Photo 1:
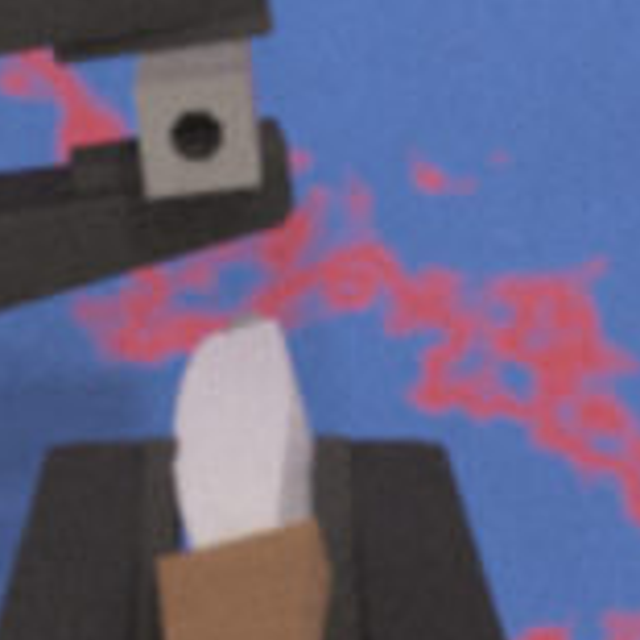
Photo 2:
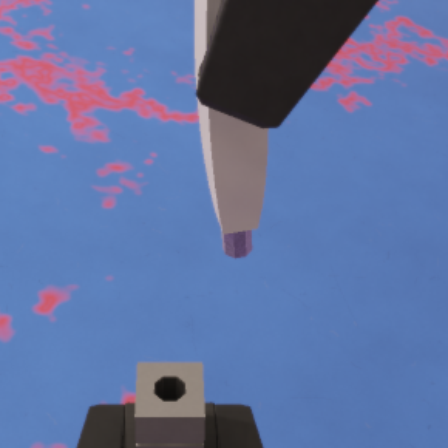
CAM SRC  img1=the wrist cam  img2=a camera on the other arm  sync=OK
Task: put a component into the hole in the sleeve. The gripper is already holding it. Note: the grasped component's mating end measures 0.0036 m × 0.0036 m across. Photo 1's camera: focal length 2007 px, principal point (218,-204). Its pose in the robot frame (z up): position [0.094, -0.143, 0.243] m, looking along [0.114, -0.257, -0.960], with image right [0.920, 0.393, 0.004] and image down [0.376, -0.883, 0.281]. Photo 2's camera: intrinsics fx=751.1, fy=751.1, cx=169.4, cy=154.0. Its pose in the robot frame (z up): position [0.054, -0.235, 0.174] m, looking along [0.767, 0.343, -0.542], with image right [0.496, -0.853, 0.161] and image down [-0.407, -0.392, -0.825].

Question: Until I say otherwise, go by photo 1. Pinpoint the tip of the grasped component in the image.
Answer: (249,336)

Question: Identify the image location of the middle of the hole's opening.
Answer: (196,135)

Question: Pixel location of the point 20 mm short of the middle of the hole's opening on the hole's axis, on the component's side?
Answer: (191,214)

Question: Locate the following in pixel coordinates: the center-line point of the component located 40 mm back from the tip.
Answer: (243,570)

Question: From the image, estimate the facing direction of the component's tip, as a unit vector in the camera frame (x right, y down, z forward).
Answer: [0.02, -0.04, 1.00]

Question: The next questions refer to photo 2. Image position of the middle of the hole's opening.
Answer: (169,388)

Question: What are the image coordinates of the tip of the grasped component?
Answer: (237,249)

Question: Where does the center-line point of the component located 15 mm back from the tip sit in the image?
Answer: (233,151)

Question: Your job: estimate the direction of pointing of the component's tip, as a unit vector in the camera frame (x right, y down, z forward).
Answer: [0.08, 0.83, 0.55]

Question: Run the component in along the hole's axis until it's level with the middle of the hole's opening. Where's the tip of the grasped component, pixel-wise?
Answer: (229,370)

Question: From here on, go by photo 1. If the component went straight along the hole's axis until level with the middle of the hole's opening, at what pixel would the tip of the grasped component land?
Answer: (248,231)

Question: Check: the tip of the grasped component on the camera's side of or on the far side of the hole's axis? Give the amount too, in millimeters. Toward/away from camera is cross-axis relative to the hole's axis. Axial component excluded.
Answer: Far side, 8 mm

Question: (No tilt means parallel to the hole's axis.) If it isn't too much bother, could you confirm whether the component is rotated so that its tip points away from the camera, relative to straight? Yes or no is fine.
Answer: Yes

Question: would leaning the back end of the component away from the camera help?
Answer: yes
